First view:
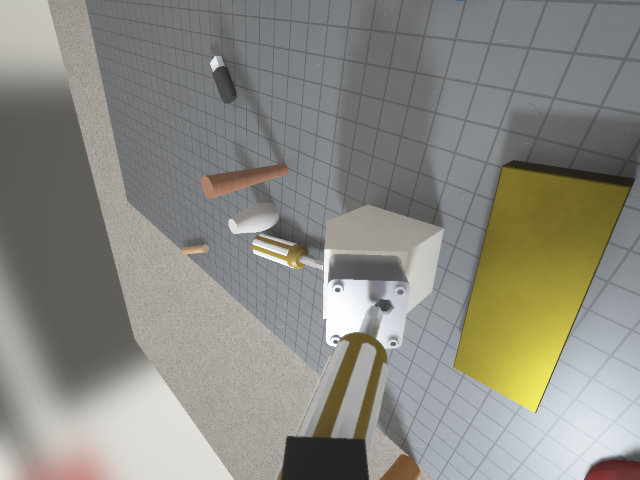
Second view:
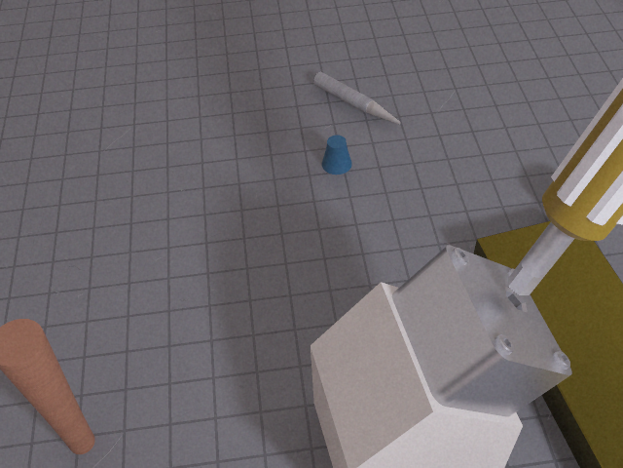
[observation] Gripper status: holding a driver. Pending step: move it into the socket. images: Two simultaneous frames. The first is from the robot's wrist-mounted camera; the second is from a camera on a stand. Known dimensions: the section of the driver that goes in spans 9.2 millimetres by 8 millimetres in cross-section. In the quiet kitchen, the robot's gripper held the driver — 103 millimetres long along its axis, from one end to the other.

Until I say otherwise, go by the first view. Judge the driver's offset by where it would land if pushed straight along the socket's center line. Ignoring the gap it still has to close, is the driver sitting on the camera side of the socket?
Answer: Yes

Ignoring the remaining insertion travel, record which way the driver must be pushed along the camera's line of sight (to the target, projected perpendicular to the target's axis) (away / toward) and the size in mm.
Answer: Away, 1.3 mm

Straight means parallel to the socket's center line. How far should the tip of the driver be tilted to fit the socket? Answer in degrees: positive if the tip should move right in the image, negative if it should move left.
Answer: -15°

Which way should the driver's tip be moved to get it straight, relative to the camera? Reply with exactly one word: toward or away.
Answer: toward

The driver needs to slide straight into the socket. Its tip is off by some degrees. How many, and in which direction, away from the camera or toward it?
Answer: 8 degrees, away from the camera.
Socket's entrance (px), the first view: (383, 306)
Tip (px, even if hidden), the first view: (375, 312)
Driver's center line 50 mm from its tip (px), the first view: (353, 378)
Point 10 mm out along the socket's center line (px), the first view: (386, 318)
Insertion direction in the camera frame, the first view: [0.04, -0.45, 0.89]
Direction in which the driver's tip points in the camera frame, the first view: [0.32, -0.36, 0.88]
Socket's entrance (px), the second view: (516, 299)
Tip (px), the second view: (517, 287)
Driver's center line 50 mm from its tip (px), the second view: (602, 179)
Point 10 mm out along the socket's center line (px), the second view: (537, 282)
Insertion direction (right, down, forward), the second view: [-0.61, 0.62, 0.49]
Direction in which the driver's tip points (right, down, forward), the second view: [-0.36, 0.72, 0.60]
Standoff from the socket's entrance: 4.9 mm
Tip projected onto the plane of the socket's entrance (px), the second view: (507, 296)
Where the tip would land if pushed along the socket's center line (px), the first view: (374, 306)
